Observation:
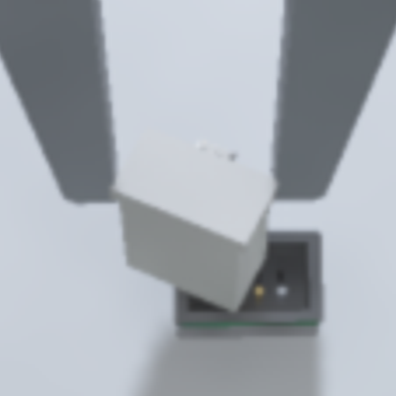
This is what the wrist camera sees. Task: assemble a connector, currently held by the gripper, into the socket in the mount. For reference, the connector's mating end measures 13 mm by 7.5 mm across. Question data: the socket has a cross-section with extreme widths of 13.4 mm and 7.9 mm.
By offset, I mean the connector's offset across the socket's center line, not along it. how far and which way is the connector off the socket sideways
5.7 mm left

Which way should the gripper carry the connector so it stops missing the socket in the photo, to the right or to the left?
It should carry it to the right.

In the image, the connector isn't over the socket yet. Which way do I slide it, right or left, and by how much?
Right, 5.7 mm

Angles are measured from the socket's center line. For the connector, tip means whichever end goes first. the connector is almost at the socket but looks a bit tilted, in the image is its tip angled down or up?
its tip is angled down.

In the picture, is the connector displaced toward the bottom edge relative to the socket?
No

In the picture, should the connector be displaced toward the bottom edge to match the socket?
Yes

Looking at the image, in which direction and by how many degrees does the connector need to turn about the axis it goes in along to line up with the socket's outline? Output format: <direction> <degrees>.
counterclockwise 26

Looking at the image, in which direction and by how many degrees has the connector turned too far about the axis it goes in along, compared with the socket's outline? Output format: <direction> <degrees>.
clockwise 26

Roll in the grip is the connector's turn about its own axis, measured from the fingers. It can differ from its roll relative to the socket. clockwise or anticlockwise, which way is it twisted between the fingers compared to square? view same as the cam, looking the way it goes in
clockwise
